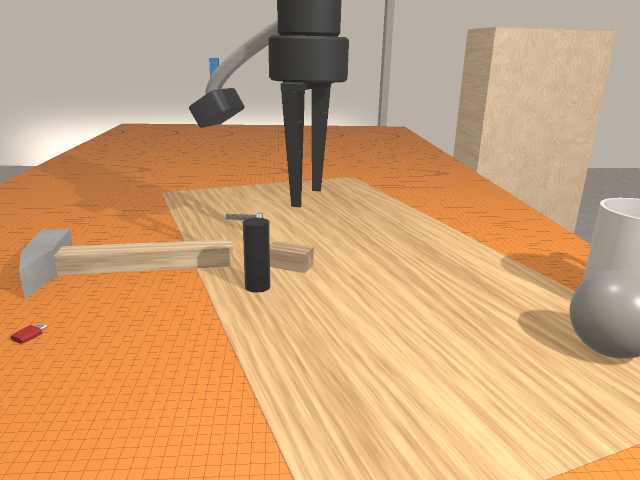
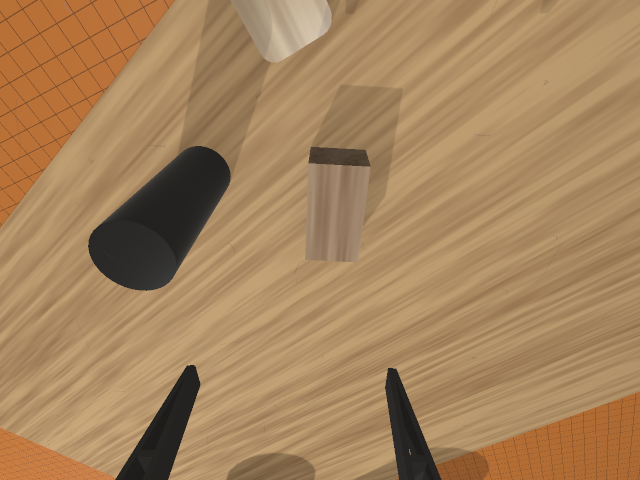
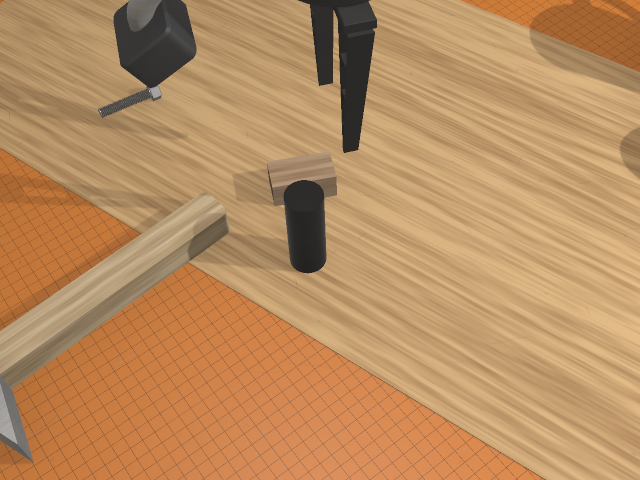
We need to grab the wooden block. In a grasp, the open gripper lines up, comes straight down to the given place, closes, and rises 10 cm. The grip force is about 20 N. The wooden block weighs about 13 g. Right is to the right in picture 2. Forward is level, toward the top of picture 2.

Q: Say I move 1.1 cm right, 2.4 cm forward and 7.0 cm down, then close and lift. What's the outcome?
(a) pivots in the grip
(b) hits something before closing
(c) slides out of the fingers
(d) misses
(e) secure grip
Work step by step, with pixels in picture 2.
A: Open fingertips: (262, 203) and (393, 204)
Their height above the table: 1.0 cm
Way in: clear.
The fingers overlap it by 1.0 cm from their tips.
Width at the pads: 2.3 cm
Once gripped, the pads press on it head-on.
Weight: about 13 g
Center of mass: (334, 205), 0.1 cm horizontally from the middle of where it's gripped
The pads can hold that.
Answer: e

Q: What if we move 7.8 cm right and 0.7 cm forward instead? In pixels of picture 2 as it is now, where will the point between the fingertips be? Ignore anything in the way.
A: (561, 365)

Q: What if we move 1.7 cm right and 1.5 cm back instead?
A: (346, 408)

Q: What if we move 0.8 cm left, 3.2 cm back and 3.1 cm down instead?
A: (283, 361)

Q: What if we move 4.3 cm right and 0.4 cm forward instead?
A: (437, 369)

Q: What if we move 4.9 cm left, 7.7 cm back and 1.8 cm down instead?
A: (196, 447)

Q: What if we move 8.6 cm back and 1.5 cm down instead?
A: (302, 465)
